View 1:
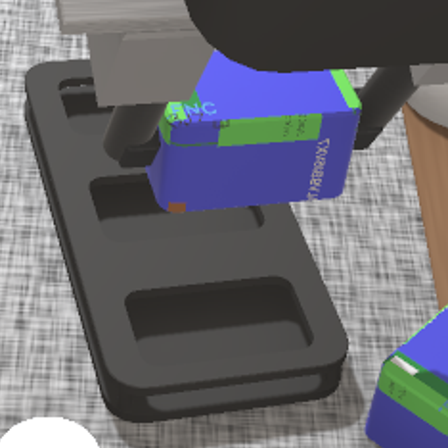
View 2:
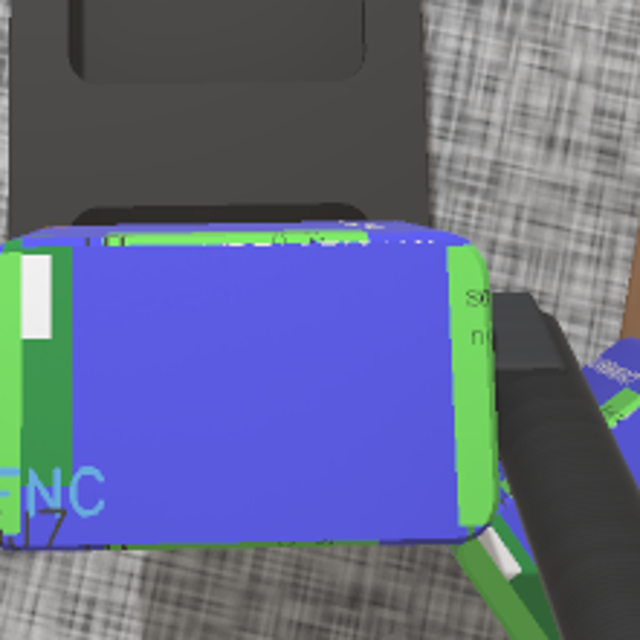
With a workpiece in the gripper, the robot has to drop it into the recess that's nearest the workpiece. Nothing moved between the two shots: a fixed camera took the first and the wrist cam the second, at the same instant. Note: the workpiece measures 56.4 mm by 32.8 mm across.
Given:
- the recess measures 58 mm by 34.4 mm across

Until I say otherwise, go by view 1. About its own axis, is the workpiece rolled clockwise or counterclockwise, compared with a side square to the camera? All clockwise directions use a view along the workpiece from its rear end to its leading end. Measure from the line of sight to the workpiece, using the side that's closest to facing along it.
Counterclockwise
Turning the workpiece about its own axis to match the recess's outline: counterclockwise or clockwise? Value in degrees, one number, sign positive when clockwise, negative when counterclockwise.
0
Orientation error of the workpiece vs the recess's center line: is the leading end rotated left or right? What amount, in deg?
0°
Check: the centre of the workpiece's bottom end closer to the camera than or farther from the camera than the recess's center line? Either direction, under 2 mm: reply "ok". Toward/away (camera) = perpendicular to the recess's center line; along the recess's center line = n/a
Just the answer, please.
ok
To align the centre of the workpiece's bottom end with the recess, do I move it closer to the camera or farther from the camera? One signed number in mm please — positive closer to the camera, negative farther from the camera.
0.1
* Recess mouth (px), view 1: [219, 319]
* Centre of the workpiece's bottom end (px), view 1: [241, 170]
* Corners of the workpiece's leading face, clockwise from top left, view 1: [138, 144], [312, 131], [344, 197], [163, 213]
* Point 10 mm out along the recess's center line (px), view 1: [222, 297]
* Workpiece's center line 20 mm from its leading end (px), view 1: [249, 116]
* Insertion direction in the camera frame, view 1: [-0.14, 0.68, 0.72]
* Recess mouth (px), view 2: [221, 296]
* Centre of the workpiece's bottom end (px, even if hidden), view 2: [227, 346]
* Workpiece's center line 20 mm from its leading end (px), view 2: [232, 371]
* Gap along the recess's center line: 62.5 mm
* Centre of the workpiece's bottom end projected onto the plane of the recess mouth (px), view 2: [219, 295]
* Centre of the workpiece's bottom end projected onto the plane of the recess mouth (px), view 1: [218, 319]
